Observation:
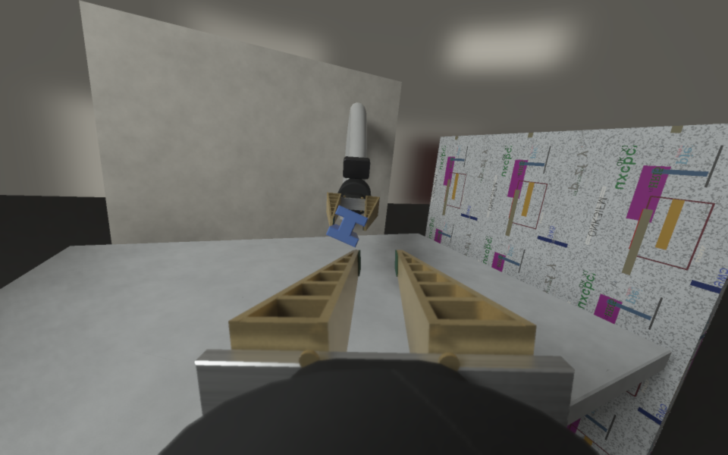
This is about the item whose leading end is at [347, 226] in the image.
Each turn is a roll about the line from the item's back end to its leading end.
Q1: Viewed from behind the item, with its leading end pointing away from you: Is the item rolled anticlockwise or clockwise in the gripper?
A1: Anticlockwise

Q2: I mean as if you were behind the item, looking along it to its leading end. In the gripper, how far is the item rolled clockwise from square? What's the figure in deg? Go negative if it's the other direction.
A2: -19

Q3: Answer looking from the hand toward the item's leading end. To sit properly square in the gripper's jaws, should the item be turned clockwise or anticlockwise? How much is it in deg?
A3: 19 degrees clockwise

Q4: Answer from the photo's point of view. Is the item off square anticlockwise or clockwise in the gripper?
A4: Clockwise
